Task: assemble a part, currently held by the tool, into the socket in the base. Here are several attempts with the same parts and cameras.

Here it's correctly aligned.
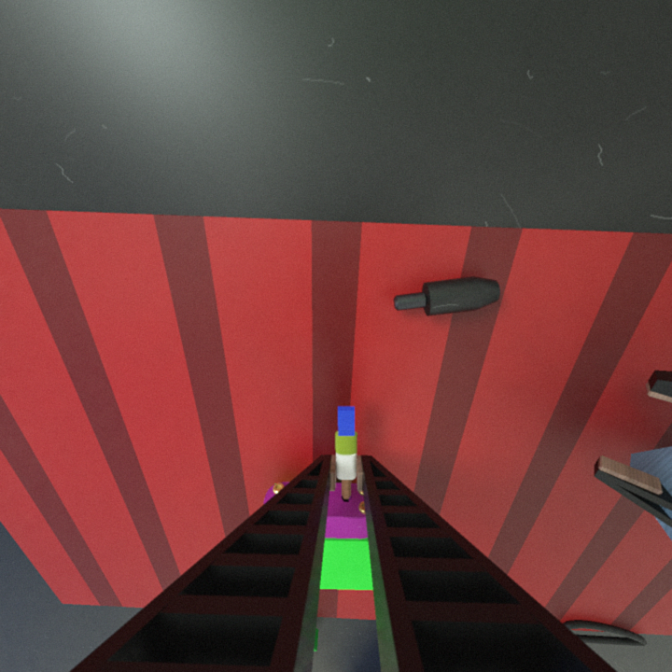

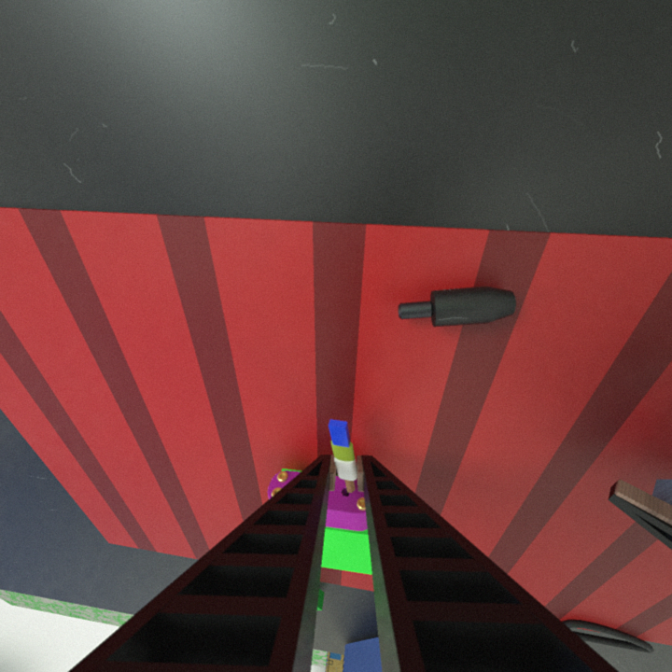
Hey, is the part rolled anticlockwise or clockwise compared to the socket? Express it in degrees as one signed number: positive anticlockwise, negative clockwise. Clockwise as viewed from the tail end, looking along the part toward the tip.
-8

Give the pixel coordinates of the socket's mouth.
(346, 491)

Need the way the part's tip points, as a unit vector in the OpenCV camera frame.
[0.12, 0.80, 0.58]

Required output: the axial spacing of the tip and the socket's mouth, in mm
3 mm

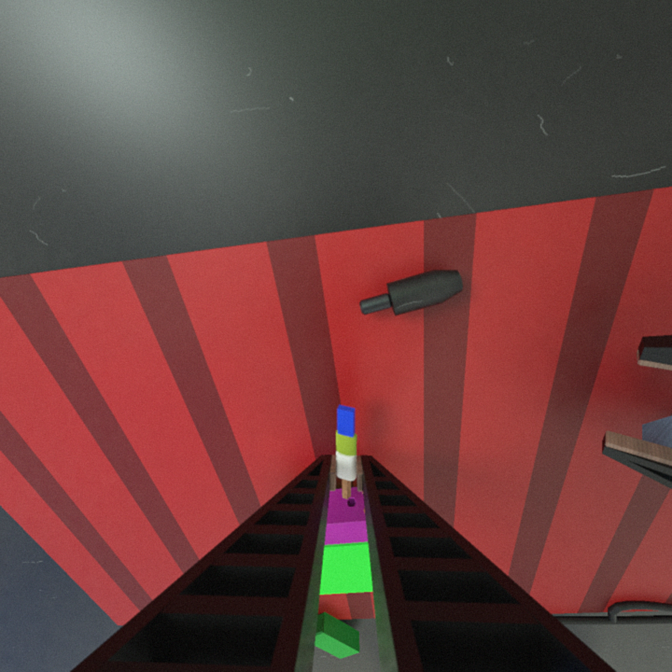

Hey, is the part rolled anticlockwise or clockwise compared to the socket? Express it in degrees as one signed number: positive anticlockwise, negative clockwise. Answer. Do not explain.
-18

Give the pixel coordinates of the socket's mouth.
(351, 502)

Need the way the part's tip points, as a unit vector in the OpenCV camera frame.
[0.01, 0.91, 0.42]

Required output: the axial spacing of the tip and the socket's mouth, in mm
5 mm

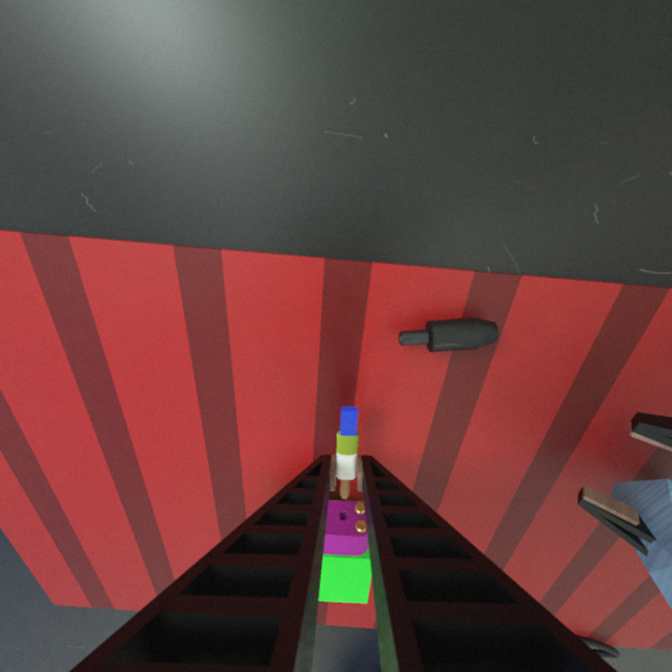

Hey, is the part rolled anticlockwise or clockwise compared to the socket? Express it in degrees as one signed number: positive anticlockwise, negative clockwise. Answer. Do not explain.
0

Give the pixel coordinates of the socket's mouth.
(343, 515)

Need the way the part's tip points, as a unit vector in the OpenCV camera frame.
[-0.03, 0.91, 0.42]

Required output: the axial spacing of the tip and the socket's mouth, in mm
14 mm

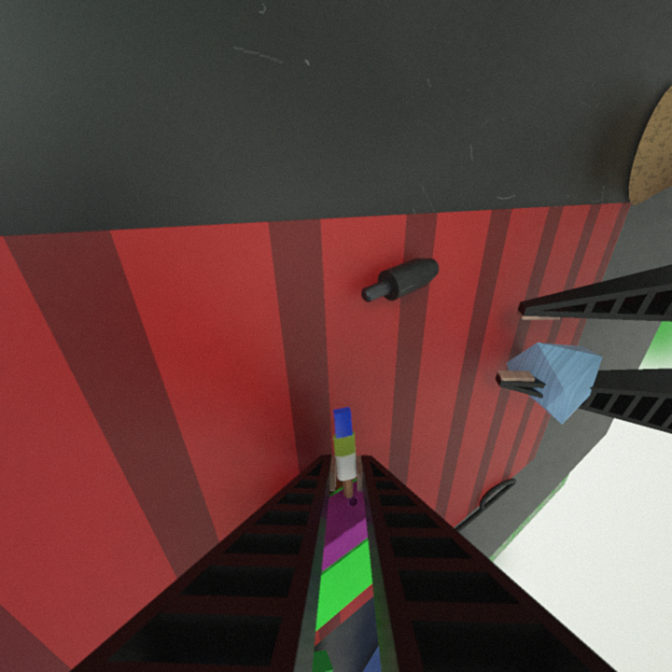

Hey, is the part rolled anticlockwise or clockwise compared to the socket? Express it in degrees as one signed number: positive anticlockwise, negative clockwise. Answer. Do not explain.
-20

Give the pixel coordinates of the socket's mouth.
(352, 501)

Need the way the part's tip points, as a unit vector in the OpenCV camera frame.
[0.07, 0.90, 0.44]

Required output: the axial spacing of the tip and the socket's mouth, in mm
0 mm

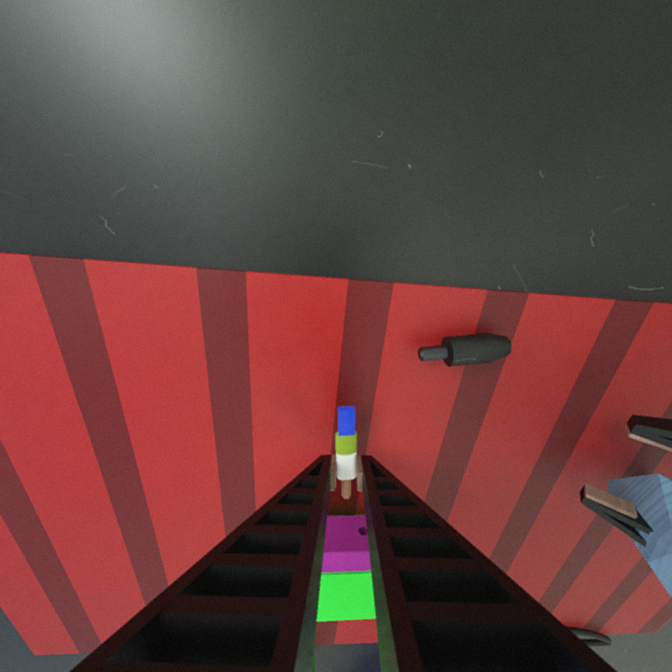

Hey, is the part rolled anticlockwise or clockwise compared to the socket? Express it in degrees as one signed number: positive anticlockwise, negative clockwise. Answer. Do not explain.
1

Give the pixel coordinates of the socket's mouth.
(362, 530)

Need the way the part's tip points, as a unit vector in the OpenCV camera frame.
[0.01, 0.91, 0.42]

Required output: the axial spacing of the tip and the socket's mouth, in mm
21 mm

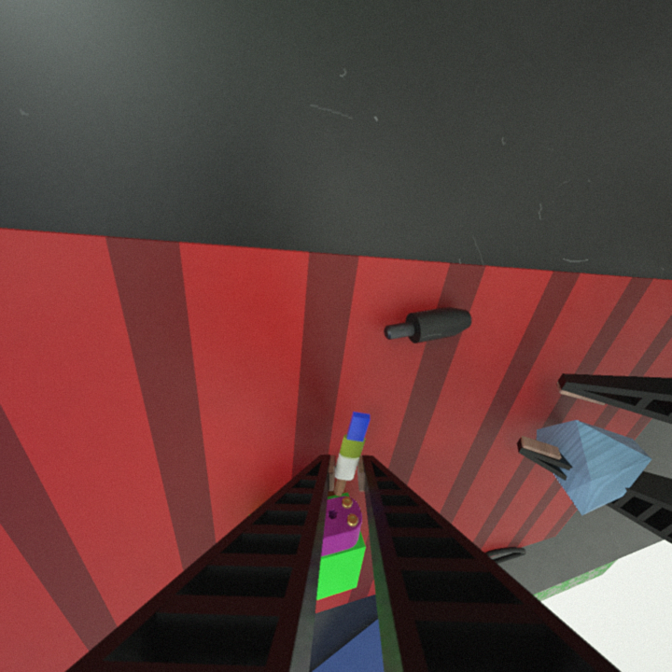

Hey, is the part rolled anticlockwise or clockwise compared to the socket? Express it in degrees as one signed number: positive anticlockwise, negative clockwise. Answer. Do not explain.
-17

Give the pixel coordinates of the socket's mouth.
(332, 514)

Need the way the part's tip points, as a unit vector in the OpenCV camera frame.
[-0.17, 0.86, 0.49]

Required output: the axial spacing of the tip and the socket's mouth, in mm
12 mm

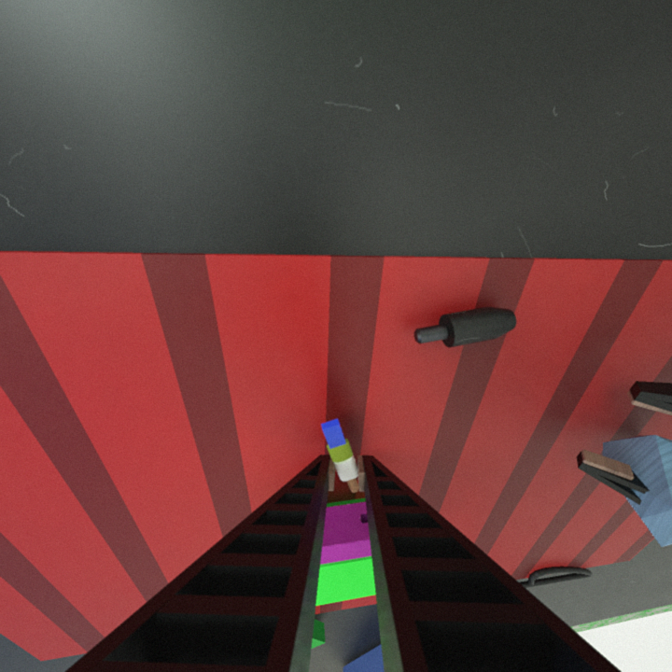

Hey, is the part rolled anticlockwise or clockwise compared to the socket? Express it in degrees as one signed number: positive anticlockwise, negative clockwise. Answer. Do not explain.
3

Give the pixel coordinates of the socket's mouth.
(364, 518)

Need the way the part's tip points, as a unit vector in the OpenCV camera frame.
[0.22, 0.79, 0.57]

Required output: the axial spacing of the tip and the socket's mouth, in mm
12 mm
